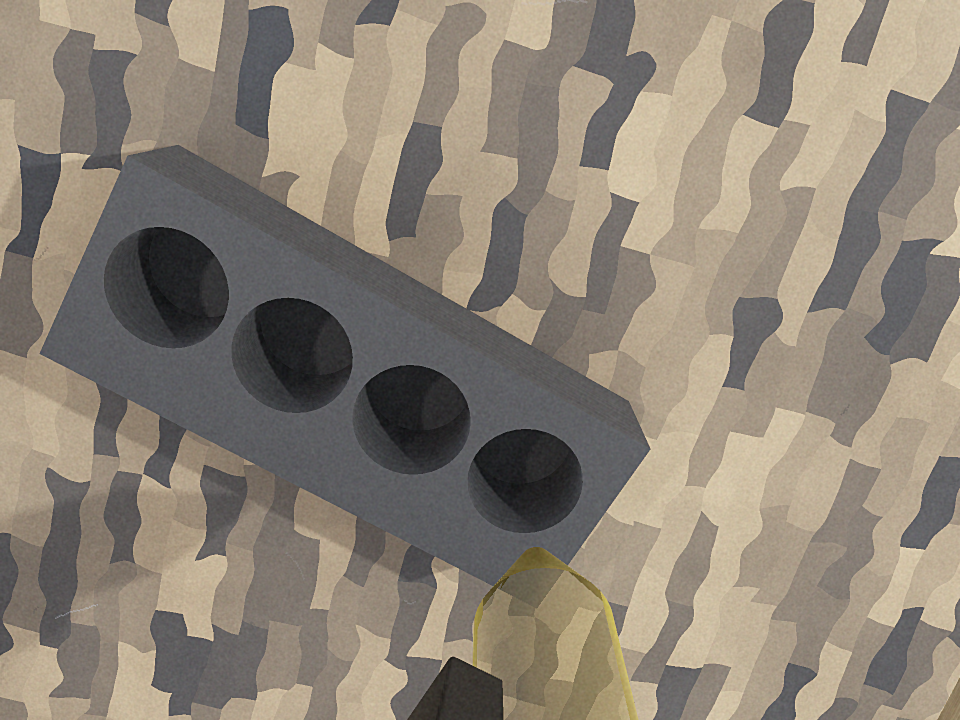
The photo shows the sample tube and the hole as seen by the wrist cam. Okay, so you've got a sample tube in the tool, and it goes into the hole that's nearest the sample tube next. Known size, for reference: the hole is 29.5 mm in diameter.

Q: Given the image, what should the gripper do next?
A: It's lined up and straight, so slide it straight in.
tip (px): [535, 560]
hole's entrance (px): [525, 482]
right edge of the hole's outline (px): [582, 476]
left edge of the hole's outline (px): [467, 488]
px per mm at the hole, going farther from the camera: 3.5
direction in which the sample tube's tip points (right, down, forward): [0.00, -0.32, 0.95]
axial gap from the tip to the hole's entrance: 38.3 mm
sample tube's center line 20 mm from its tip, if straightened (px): [542, 617]
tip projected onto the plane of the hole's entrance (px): [526, 479]
